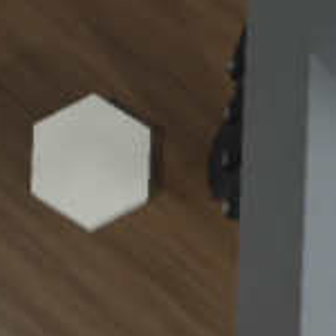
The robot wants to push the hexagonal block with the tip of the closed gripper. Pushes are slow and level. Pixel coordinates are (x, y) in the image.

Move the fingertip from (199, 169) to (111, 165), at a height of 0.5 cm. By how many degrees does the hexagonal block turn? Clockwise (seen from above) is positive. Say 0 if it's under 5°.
0
